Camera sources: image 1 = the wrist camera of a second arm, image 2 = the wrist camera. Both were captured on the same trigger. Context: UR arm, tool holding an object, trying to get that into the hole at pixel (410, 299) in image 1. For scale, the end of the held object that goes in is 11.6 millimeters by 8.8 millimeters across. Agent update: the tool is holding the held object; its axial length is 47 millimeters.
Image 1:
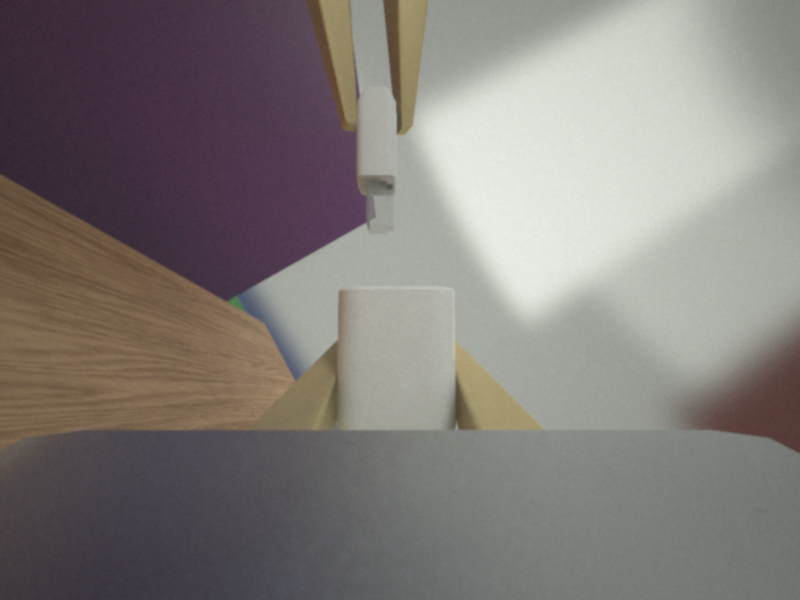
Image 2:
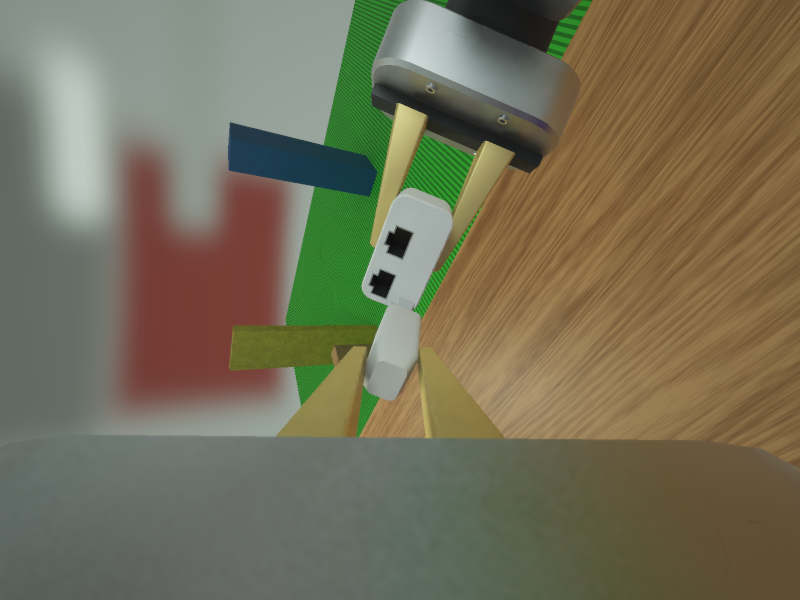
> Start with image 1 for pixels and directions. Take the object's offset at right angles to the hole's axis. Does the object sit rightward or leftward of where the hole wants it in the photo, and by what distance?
Leftward, 11 mm
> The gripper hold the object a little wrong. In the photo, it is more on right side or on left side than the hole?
Left side
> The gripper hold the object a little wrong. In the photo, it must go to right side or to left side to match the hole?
Right side
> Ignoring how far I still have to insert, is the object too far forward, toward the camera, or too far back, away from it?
It's too far forward.
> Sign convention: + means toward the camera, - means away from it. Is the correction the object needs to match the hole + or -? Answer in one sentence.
The correction is -.
